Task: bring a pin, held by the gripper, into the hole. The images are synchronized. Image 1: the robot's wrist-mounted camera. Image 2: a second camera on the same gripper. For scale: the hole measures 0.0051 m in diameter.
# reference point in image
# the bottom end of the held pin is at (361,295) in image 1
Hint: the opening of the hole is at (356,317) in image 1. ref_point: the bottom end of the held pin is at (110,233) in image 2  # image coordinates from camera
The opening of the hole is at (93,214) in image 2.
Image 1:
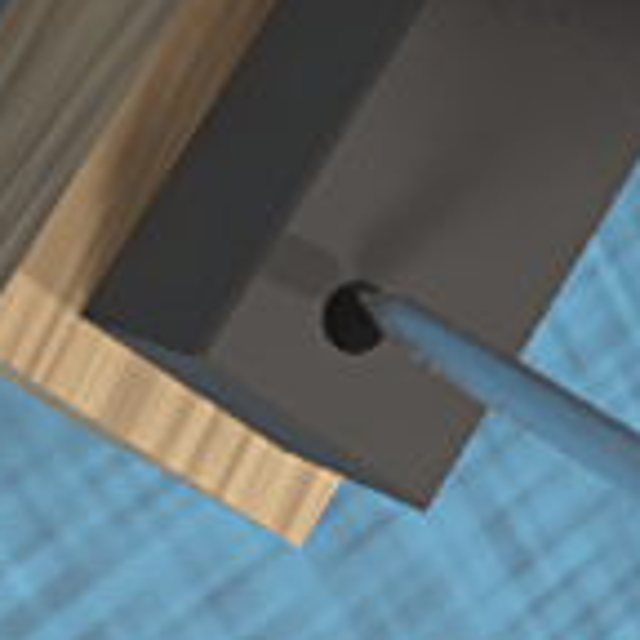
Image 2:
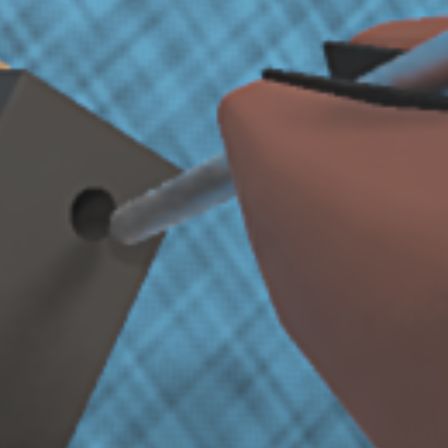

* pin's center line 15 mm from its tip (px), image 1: (503,382)
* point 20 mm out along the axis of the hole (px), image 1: (502,354)
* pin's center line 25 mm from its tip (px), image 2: (210,184)
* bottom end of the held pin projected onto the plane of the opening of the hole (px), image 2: (100,231)
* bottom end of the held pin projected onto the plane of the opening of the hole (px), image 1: (349,292)

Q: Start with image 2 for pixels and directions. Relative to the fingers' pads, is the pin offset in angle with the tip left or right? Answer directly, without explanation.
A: right

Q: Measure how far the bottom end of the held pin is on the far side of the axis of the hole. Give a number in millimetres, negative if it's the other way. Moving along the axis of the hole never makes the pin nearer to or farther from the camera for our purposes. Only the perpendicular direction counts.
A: 1.0

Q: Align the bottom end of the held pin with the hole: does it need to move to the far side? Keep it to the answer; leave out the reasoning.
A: no

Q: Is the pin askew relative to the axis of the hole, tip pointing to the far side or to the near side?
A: far side

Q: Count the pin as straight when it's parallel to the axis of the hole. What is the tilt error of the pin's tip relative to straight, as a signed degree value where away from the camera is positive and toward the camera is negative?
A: +16°

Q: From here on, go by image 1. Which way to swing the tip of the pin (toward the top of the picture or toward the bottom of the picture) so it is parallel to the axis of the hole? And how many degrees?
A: down, 12°

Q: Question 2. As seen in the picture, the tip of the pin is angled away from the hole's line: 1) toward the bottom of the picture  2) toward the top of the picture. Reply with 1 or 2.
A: 2

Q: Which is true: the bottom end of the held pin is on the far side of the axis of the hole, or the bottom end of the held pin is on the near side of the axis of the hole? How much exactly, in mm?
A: near side, 1.0 mm
